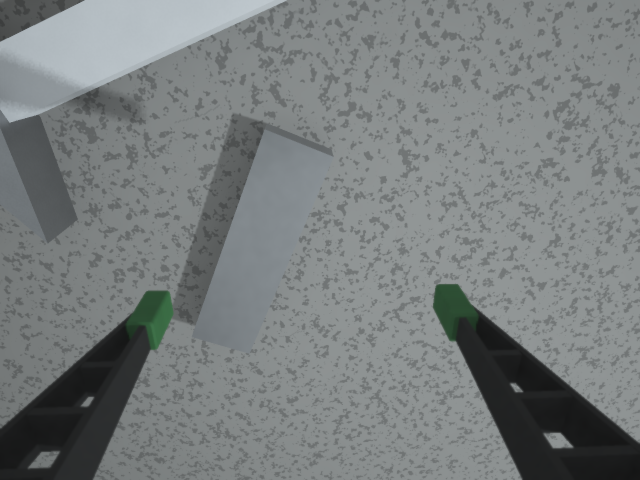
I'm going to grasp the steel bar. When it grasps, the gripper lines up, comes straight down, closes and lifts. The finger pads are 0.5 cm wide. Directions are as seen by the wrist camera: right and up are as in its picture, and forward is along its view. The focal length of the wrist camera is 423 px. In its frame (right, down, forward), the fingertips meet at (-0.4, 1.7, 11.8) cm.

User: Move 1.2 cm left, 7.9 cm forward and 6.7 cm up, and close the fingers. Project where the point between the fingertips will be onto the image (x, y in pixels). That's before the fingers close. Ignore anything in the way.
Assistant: (284, 131)

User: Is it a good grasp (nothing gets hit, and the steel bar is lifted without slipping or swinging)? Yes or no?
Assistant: No

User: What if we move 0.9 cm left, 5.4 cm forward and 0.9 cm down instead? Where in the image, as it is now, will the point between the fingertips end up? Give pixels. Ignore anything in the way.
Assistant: (287, 302)

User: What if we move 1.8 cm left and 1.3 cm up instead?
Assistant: (241, 251)

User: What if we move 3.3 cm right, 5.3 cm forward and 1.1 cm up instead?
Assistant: (391, 254)

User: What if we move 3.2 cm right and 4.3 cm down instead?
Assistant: (417, 451)
